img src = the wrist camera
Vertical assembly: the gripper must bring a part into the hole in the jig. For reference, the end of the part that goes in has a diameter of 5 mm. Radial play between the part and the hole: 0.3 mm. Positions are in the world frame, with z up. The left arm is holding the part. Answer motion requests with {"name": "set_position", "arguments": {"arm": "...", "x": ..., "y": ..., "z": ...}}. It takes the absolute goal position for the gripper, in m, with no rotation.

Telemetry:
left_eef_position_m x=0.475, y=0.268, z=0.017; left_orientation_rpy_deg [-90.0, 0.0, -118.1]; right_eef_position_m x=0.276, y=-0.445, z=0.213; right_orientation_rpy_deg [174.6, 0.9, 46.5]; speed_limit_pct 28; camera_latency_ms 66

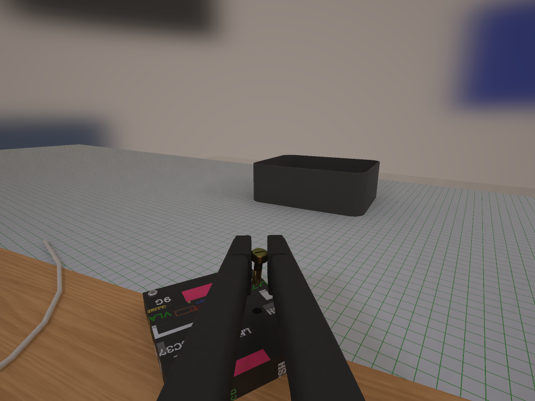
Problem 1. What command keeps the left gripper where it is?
{"name": "set_position", "arguments": {"arm": "left", "x": 0.475, "y": 0.268, "z": 0.017}}
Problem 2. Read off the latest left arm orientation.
[-90.0, 0.0, -118.1]
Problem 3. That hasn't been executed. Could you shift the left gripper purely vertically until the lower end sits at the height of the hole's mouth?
{"name": "set_position", "arguments": {"arm": "left", "x": 0.475, "y": 0.268, "z": 0.004}}
